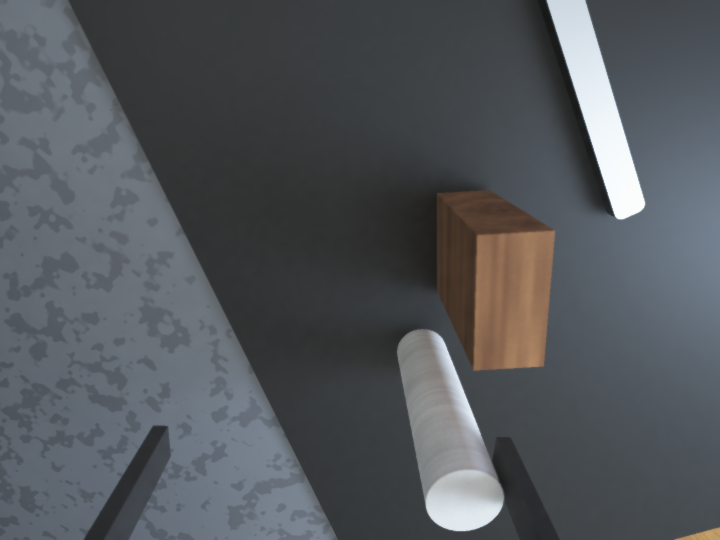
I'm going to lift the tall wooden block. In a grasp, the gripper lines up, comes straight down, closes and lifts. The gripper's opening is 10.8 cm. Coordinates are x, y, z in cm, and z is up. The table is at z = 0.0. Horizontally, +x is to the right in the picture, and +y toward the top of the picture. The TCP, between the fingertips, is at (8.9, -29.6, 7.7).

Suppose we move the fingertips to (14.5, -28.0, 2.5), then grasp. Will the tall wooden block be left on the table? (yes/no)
yes

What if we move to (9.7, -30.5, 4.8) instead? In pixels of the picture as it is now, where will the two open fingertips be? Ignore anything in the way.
(221, 409) and (491, 418)
